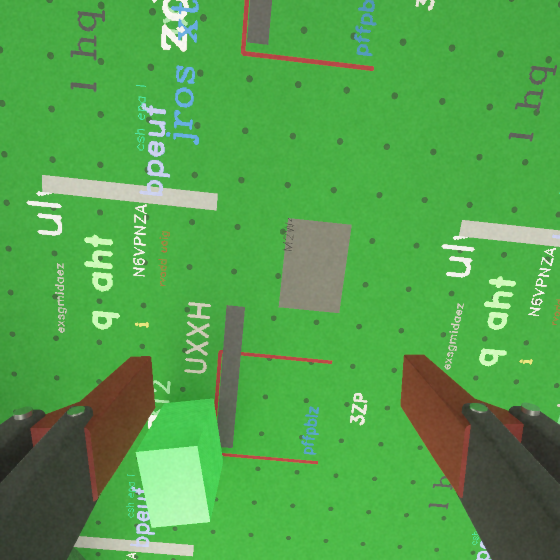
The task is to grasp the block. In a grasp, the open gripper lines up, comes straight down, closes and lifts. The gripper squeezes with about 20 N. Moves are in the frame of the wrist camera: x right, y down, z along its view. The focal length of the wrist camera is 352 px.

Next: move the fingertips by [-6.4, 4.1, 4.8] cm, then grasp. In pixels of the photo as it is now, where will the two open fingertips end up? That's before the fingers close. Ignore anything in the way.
[70, 431] and [258, 429]

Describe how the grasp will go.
It's held firmly, and lifts cleanly.

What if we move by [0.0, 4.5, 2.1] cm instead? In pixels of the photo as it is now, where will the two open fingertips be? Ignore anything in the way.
[169, 462] and [386, 460]

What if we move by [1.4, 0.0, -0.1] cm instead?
[184, 383] and [435, 381]

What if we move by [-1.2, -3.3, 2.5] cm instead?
[146, 300] and [360, 299]

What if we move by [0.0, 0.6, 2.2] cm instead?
[170, 381] and [386, 380]

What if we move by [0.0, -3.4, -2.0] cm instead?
[133, 306] and [421, 305]
